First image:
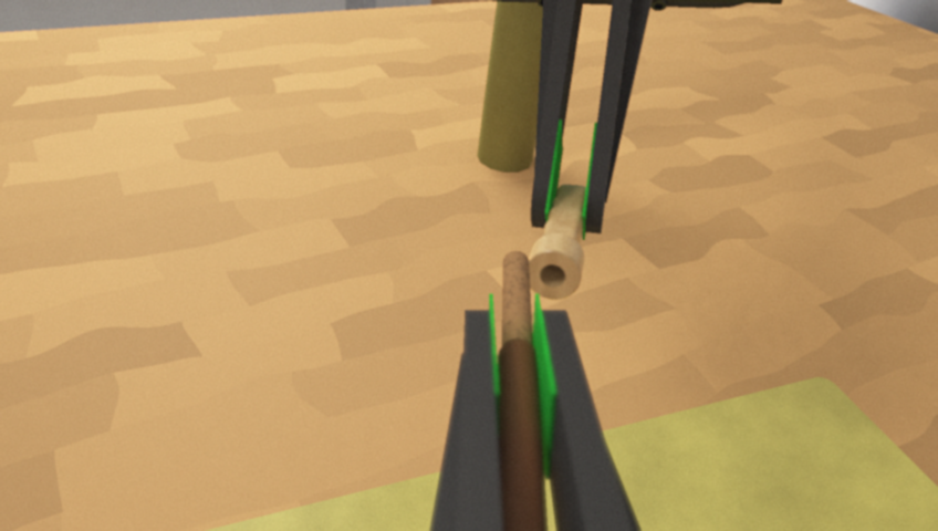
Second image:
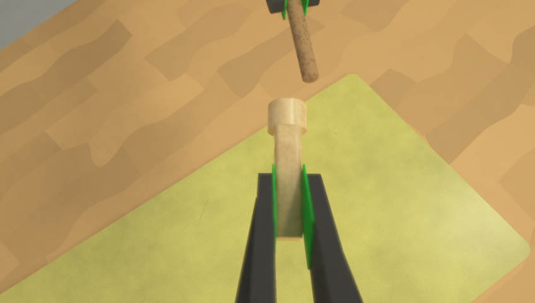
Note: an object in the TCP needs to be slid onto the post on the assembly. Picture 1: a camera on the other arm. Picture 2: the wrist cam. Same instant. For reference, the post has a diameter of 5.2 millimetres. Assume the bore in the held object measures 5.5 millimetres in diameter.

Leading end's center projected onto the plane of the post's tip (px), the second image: (284, 92)
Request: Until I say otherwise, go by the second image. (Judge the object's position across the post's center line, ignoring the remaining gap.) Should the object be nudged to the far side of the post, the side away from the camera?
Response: No
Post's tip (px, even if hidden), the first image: (515, 260)
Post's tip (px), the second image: (311, 80)
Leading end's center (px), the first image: (552, 276)
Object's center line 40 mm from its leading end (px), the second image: (287, 236)
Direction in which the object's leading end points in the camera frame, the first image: [-0.23, 0.46, -0.86]
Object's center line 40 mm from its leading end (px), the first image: (571, 203)
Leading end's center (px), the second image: (286, 105)
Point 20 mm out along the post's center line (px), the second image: (325, 141)
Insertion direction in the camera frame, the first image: [-0.05, 0.47, -0.88]
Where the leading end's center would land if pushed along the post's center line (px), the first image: (553, 286)
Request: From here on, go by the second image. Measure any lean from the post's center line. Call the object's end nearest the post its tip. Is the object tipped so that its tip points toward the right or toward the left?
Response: Its tip points toward the right.
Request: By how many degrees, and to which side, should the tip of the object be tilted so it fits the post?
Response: 10° to the left
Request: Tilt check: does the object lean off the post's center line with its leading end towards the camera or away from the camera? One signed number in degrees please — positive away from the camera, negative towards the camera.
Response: +2
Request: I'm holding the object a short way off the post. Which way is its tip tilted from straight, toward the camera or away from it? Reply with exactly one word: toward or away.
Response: away
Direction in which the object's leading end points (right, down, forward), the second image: [0.01, -0.95, 0.32]
